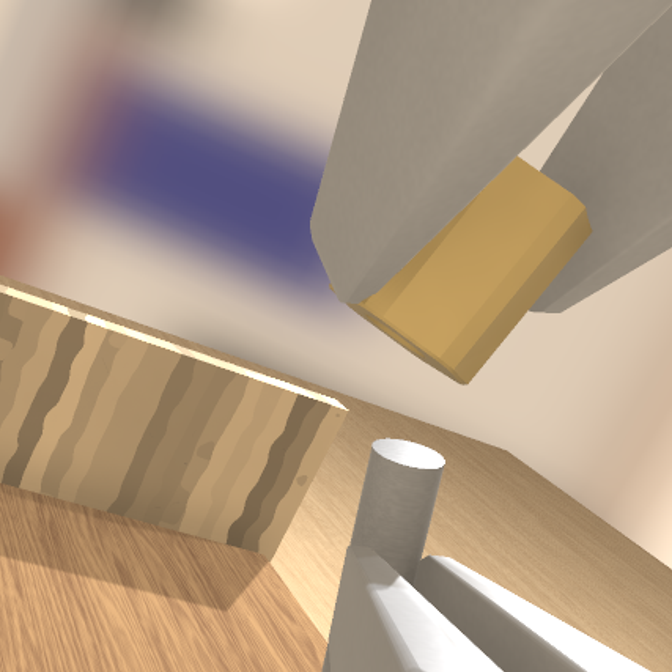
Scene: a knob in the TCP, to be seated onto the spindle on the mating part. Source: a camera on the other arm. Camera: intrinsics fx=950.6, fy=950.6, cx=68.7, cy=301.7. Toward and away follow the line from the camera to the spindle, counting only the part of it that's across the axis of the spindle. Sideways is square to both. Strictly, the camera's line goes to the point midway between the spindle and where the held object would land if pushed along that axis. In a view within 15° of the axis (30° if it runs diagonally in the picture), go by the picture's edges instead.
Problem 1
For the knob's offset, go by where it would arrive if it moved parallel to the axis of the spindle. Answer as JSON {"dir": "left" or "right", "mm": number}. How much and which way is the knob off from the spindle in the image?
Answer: {"dir": "left", "mm": 3.7}
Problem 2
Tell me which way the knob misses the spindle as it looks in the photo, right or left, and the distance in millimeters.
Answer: Left, 3.7 millimeters
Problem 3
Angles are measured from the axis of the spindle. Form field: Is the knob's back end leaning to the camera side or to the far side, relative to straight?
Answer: The back end leans 18° to the far side.
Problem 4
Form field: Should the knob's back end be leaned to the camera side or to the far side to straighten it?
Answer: The back end should be leaned 18° to the camera side.
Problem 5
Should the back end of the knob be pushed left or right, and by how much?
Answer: Left, 25°
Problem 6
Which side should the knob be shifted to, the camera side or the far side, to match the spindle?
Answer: The camera side, 1.2 mm.
